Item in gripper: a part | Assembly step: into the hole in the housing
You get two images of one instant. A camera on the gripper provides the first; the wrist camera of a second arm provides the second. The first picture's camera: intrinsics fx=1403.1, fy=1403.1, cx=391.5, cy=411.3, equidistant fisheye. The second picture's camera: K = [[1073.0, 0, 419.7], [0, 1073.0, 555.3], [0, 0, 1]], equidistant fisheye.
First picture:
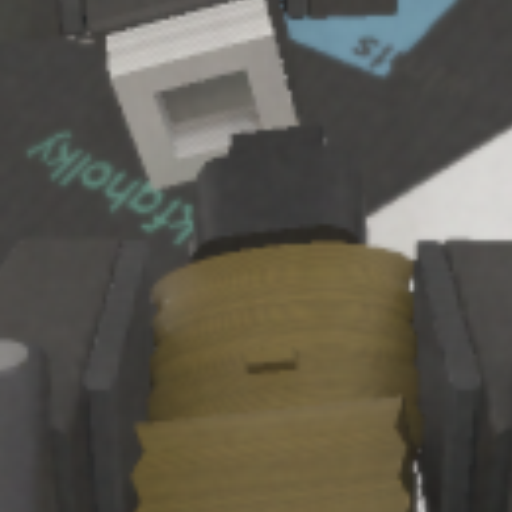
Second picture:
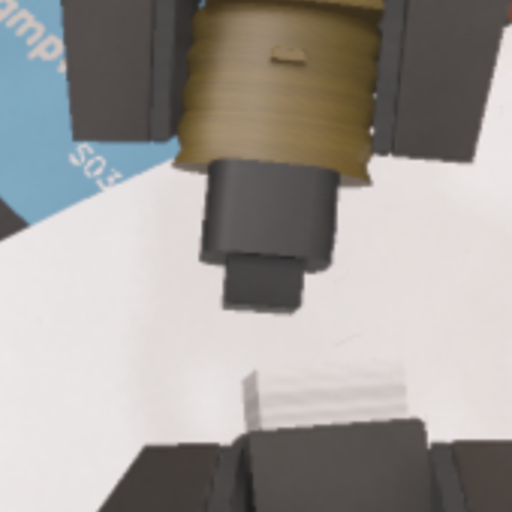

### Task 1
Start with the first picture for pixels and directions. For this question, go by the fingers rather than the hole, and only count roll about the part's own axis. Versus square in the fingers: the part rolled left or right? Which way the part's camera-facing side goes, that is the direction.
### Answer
left
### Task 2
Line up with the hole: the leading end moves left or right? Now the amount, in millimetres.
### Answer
left, 5.9 mm
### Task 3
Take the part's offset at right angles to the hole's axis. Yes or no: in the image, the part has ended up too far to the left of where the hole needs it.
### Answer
No
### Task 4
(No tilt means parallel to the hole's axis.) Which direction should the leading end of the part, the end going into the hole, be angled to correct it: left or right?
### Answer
left
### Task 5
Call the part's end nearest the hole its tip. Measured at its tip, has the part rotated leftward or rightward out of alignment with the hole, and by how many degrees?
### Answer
Rightward, 8.8°
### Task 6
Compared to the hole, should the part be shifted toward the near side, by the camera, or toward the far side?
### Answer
Toward the near side, 0.9 mm.
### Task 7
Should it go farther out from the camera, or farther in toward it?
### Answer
Farther in toward the camera, 0.9 mm.
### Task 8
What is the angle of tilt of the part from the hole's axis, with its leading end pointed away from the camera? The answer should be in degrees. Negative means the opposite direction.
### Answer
2.5
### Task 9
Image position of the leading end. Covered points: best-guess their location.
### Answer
(283, 160)
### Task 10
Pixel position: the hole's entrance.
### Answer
(210, 115)
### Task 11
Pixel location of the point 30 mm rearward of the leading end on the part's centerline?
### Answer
(282, 413)
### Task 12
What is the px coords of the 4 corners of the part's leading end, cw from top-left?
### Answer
(232, 133), (319, 123), (331, 186), (248, 196)
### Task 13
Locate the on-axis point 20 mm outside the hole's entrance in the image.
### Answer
(237, 264)
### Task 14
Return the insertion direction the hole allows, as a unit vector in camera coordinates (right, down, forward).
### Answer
[-0.20, -0.79, 0.57]
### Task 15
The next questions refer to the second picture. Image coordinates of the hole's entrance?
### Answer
(318, 369)
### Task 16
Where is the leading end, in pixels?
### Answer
(260, 309)
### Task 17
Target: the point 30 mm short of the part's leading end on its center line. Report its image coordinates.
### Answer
(285, 57)
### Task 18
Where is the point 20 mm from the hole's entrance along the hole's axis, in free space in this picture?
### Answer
(305, 196)
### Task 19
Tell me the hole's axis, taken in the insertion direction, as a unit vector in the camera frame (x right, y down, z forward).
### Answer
[0.08, 0.99, 0.11]
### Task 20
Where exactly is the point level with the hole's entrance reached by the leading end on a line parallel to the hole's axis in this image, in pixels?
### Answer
(264, 374)
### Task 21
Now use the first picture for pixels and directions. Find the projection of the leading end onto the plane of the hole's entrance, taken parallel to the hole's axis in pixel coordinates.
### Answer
(271, 109)
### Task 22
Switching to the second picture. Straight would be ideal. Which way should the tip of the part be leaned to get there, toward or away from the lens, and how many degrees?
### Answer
Toward the lens, 1.8°
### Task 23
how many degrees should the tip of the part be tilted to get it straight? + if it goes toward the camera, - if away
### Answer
+1.8°
